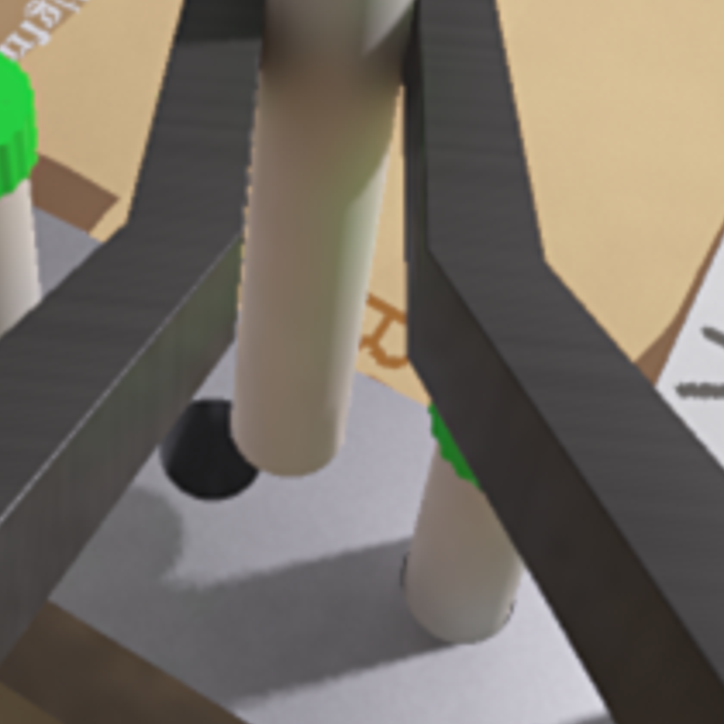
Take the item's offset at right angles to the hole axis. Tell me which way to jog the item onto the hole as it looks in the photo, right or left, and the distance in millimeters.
Left, 7.5 millimeters

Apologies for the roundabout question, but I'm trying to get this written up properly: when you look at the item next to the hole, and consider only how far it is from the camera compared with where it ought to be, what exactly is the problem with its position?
It's too close to the camera

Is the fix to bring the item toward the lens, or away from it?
Away from the lens, 5.8 mm.

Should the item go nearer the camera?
No

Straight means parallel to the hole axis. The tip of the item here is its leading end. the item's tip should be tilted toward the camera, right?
no

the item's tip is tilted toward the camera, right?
yes

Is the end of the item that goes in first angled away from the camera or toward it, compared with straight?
toward
